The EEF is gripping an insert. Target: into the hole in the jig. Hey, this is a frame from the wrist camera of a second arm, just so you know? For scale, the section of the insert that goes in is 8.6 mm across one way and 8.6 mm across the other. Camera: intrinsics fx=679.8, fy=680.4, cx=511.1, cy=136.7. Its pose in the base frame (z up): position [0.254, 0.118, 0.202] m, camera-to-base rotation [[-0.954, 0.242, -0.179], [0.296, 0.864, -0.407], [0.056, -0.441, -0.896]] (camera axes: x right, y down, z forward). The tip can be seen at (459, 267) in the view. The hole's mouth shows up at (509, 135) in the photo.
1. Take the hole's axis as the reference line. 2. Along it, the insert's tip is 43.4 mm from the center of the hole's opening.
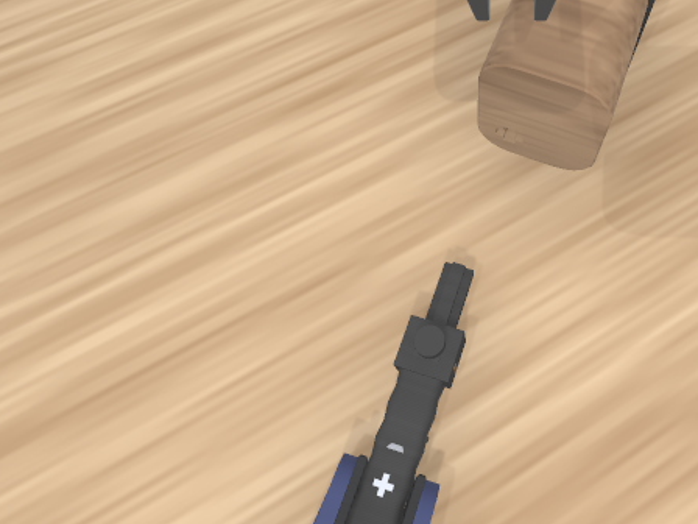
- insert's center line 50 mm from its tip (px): (397, 452)
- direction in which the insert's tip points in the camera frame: [0.28, -0.85, 0.44]
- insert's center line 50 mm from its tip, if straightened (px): (389, 449)
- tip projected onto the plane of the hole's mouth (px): (509, 139)
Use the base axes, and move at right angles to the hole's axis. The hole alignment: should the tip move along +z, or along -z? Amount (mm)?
+z, 3.0 mm
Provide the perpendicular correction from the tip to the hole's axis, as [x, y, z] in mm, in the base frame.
[0.0, 0.0, 3.0]
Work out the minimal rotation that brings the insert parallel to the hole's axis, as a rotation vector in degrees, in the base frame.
[0, 0, -2]
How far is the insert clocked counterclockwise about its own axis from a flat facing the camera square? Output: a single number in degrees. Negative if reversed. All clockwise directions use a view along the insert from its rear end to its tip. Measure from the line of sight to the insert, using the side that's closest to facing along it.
7.2
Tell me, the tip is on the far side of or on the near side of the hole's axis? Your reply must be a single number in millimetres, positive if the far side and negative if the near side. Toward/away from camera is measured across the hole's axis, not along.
3.0
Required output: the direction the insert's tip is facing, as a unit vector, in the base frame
[-0.56, -0.83, 0.00]
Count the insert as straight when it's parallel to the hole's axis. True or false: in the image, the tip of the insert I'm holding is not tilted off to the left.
False
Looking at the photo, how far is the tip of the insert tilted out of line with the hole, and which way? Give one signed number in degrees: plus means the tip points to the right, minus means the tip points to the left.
-2.4°
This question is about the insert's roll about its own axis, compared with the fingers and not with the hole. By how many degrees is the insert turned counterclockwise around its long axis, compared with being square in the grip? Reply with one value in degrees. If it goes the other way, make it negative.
7.4
